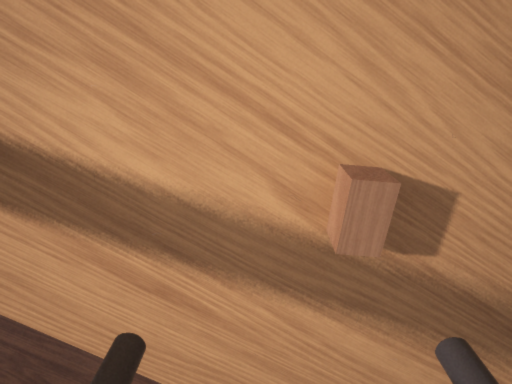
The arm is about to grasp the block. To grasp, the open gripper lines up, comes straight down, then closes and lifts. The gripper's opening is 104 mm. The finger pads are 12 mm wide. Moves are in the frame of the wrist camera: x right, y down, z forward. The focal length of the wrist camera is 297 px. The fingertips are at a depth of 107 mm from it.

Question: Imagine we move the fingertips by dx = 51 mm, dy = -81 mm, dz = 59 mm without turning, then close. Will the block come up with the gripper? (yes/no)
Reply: no
